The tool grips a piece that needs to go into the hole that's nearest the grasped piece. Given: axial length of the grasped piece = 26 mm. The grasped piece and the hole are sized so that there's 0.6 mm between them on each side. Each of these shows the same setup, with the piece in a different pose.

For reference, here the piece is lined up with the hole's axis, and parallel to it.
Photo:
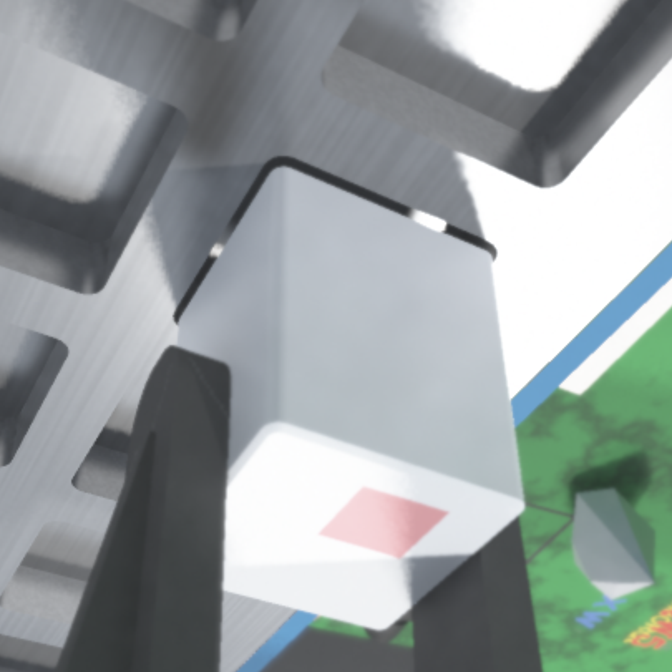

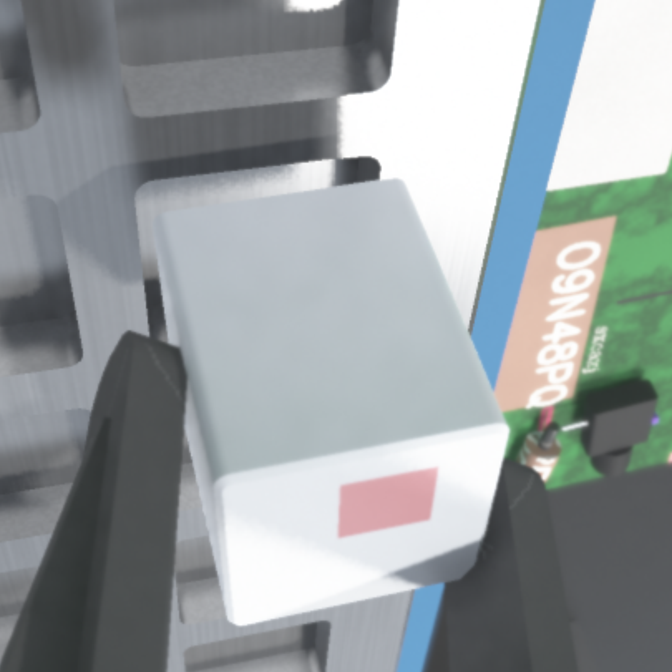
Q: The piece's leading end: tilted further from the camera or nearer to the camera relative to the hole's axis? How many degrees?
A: 0°

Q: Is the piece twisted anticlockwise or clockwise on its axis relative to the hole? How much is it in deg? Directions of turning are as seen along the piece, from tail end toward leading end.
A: anticlockwise, 2°

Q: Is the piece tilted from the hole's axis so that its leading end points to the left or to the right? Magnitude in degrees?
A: 0°

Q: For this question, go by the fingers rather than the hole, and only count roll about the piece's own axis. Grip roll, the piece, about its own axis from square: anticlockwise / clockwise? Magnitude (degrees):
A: anticlockwise, 28°

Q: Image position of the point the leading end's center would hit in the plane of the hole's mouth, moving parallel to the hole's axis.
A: (263, 220)

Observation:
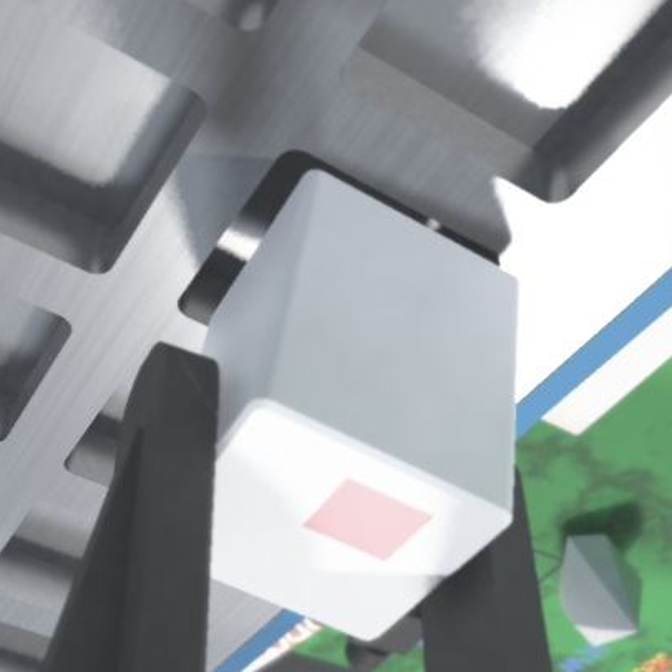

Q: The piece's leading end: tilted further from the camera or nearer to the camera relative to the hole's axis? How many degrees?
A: further, 2°

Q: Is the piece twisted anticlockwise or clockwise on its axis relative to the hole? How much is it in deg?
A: anticlockwise, 3°

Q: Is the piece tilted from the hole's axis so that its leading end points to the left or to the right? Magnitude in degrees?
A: right, 4°

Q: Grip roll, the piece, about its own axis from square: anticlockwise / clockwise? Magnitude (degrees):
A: 0°

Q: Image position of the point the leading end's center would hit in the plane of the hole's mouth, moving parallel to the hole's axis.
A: (361, 289)
